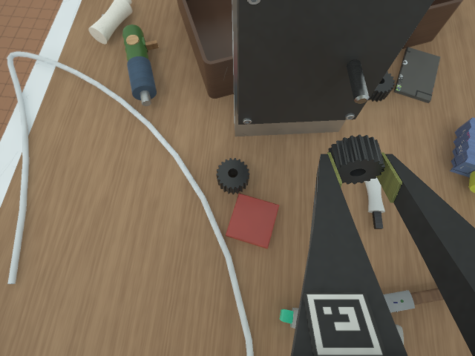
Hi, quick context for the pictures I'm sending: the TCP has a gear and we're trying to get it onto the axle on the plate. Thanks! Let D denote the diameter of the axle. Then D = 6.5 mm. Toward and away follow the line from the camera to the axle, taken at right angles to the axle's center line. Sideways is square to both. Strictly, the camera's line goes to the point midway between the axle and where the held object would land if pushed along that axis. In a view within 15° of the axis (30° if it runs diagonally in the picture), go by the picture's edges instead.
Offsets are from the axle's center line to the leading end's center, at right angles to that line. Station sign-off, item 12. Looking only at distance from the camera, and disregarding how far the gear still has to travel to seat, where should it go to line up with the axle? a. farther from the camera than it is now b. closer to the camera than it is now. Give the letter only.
b
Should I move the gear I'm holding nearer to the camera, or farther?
I should move it nearer.
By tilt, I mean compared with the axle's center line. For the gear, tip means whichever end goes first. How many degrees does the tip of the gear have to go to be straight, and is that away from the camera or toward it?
9°, toward the camera
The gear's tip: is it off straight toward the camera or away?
Away, by 9°.
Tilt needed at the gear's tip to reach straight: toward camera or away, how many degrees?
Toward, 9°
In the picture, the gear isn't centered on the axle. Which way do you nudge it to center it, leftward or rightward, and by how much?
Rightward, 8 mm
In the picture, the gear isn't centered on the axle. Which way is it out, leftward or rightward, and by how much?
Leftward, 8 mm
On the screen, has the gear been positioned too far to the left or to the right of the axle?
It has been positioned too far to the left.
